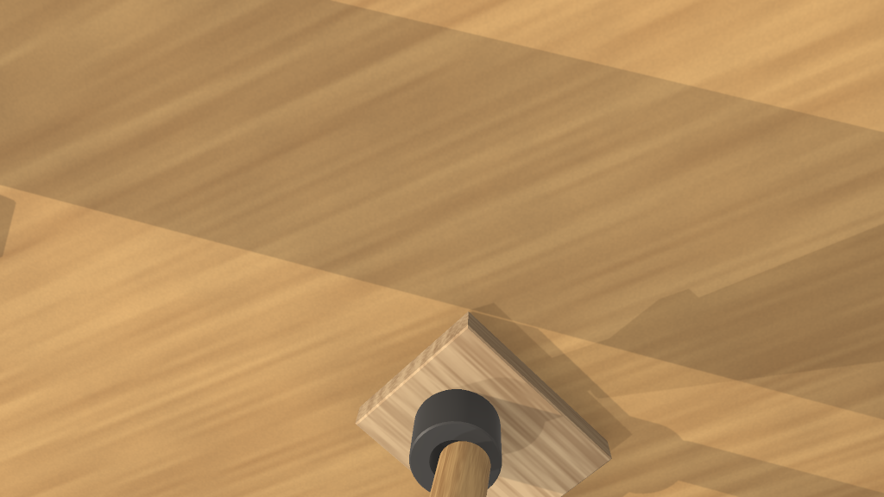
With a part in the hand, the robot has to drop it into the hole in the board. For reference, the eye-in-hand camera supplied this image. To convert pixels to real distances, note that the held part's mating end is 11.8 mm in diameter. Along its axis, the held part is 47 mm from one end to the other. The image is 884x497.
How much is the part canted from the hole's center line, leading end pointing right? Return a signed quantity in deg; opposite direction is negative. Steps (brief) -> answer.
Leading end at [465, 461]
10 mm back along its center line: [459, 488]
If it were straight, that would be at [464, 490]
The difference has a component of 4.4 px left
At about 4.64 px/mm, that's 4.4 / 4.64 = 0.9 mm
Its back end leans asin(0.9 / 10) = 5° that way, so its leading end points right
Final answer: 5

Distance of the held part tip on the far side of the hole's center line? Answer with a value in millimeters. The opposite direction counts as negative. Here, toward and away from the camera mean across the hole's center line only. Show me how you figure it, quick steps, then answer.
Leading end at [465, 461], hole at [455, 462]
Gap along the axis ≈ 2.4 mm
Pushed straight in, it lands at [465, 455]
Its miss has a component of 7.2 px toward the camera
Scale that way ≈ 3.64 px/mm
Offset = 7.2 / 3.64 = 2.0 mm
Final answer: -2.0

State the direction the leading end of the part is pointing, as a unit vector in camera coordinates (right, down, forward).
[0.14, -0.31, 0.94]

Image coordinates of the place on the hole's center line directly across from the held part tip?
[454, 468]

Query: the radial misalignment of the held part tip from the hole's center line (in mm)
3.0 mm
